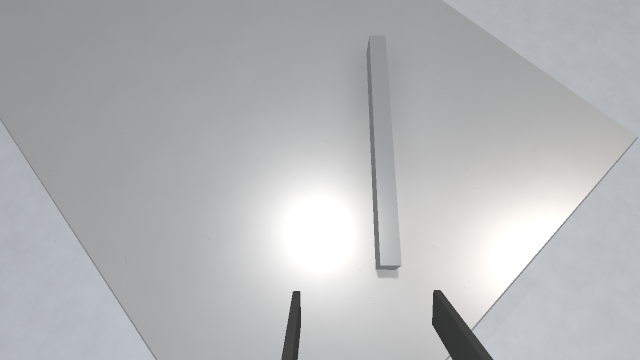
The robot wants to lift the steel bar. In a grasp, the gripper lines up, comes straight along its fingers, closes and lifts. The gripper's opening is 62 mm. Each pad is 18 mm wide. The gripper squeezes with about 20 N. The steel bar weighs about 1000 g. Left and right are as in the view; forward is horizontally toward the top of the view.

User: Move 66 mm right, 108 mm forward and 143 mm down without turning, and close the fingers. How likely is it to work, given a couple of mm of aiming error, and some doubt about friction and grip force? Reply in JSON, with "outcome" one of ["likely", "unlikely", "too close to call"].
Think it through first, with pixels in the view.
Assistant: Open fingertips: (378, 194) and (442, 194)
Their height above the table: 14 mm
Way in: a finger hits the steel bar at (380, 206).
Answer: {"outcome": "unlikely"}

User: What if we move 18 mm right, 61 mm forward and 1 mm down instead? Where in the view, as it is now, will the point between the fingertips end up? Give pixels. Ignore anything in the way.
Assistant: (394, 187)
